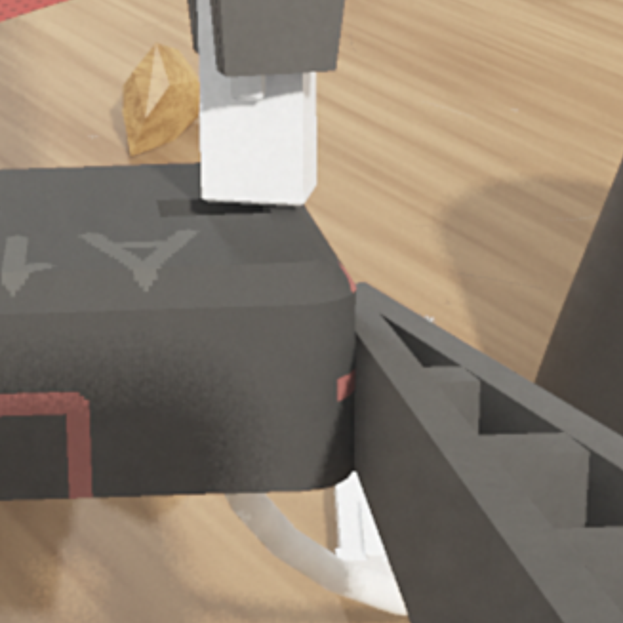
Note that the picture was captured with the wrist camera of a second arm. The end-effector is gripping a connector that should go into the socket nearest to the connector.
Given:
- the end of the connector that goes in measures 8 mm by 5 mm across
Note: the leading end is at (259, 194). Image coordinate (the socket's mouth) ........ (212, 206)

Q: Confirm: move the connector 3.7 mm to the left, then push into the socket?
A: No. Tilt the connector's back end 4° away from the viewer, pivoting on its leading end. Twist it 20° anticlockwise, as seen from its back end. Then make that move, and slide it straight in.
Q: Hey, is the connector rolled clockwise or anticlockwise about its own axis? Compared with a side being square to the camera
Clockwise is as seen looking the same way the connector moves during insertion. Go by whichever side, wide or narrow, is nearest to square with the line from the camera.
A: clockwise
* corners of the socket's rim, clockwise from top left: (156, 200), (262, 196), (271, 213), (160, 216)
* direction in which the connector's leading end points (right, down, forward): [0.06, 0.95, 0.30]
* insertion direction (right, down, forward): [0.04, 0.97, 0.24]
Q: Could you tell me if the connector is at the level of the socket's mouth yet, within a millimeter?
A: yes
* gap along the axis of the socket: 0.8 mm
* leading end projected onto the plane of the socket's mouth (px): (259, 205)
